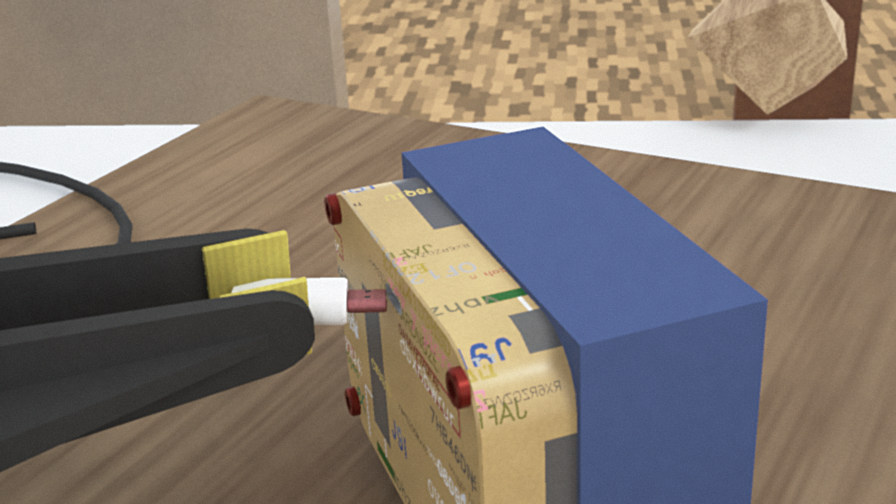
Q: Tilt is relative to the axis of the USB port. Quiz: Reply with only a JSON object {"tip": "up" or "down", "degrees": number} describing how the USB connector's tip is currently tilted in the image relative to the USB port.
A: {"tip": "down", "degrees": 12}
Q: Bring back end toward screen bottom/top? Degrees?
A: Toward screen bottom, 12°
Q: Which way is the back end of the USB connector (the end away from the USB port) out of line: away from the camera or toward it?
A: Away from the camera
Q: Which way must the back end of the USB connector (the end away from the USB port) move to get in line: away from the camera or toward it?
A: Toward it
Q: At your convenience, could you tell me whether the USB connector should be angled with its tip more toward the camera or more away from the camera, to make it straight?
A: Away
